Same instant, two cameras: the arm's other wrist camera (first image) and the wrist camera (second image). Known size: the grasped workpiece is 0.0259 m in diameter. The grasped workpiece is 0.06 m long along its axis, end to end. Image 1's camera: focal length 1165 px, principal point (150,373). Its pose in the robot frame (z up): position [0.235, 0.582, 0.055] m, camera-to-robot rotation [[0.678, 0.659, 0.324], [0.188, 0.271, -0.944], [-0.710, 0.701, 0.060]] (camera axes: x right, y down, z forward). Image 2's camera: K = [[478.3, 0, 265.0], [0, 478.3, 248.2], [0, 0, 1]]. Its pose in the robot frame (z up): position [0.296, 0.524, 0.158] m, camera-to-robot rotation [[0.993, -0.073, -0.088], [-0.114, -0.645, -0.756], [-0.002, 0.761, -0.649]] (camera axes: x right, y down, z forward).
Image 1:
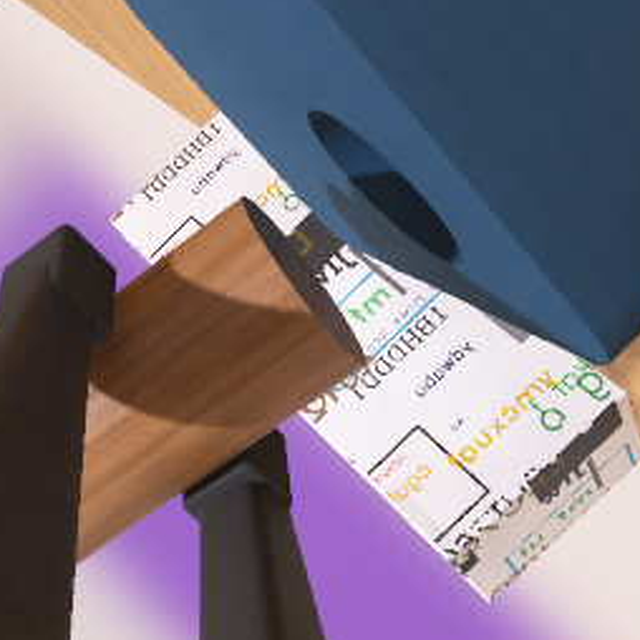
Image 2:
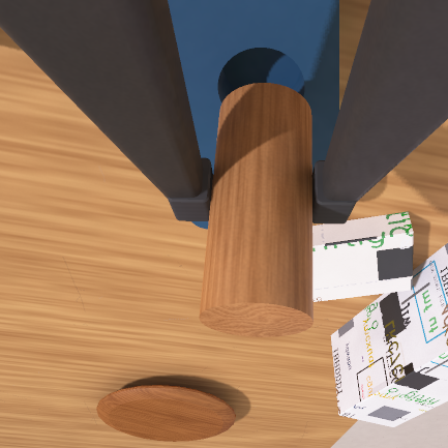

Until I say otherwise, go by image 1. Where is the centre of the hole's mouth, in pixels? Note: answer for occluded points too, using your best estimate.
(383,187)
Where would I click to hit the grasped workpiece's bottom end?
(305,279)
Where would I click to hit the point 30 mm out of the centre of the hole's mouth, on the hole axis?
(209,358)
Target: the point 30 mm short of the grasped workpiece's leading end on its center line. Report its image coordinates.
(119,415)
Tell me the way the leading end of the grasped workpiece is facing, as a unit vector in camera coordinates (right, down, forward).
[0.78, -0.57, -0.27]
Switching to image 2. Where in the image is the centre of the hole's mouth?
(261,89)
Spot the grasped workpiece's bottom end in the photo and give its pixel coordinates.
(265,117)
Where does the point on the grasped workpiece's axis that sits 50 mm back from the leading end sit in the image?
(258,281)
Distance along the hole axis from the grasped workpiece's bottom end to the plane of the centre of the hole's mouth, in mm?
14.7 mm
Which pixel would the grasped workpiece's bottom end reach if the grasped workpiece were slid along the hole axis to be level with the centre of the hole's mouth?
(265,88)
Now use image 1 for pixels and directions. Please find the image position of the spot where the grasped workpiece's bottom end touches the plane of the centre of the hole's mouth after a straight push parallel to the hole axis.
(390,195)
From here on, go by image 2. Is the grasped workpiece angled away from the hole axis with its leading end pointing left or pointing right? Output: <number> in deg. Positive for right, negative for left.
2
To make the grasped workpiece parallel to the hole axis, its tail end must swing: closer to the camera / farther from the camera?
Closer
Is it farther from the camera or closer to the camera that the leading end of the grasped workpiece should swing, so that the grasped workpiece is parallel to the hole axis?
Farther
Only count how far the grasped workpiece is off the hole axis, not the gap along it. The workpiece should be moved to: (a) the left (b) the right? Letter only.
a
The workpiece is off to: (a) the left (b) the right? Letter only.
b
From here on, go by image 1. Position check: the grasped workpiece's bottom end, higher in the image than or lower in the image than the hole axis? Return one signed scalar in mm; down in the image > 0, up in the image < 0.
1.3
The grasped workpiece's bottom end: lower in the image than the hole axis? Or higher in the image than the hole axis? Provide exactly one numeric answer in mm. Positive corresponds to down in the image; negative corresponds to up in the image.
1.3
